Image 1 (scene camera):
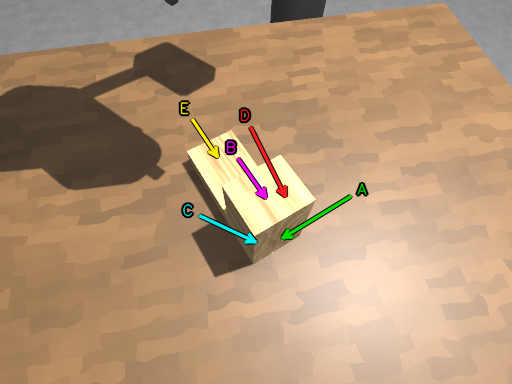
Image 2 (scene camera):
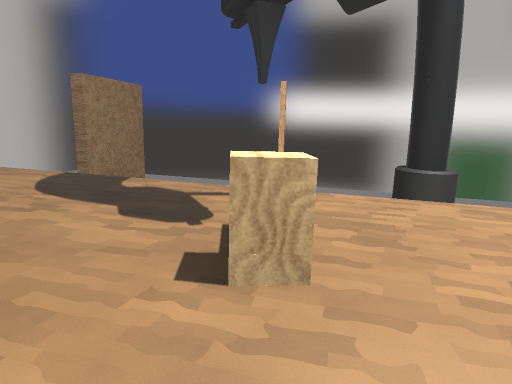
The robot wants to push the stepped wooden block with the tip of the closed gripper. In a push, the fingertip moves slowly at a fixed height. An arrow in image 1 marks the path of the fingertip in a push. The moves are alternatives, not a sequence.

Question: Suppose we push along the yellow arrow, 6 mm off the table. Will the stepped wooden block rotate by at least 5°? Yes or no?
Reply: No

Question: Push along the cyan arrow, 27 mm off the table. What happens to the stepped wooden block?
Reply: It slides, and turns counterclockwise by about 15° (seen from above).
